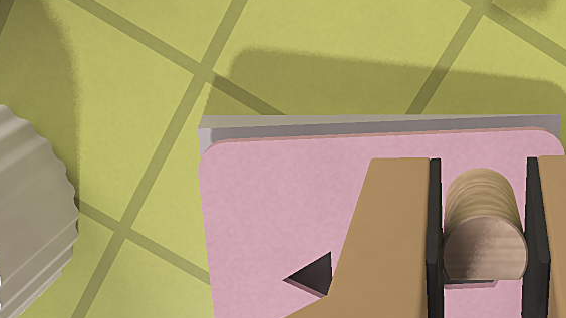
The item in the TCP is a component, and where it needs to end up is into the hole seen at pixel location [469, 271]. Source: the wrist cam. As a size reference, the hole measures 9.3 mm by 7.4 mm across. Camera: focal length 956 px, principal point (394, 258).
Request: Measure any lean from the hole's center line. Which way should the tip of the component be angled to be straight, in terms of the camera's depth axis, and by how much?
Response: Toward the camera, 8°
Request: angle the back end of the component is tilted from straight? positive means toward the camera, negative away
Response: +8°
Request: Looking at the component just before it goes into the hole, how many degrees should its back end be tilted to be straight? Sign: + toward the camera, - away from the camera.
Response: -8°
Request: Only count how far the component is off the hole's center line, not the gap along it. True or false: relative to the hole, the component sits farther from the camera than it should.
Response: False
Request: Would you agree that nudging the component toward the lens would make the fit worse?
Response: Yes
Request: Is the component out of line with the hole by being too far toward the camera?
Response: Yes
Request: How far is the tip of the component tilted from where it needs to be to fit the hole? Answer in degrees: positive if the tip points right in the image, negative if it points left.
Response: +4°
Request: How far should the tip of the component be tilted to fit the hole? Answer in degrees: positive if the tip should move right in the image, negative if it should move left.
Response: -4°
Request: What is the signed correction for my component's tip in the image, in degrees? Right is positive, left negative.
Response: -4°
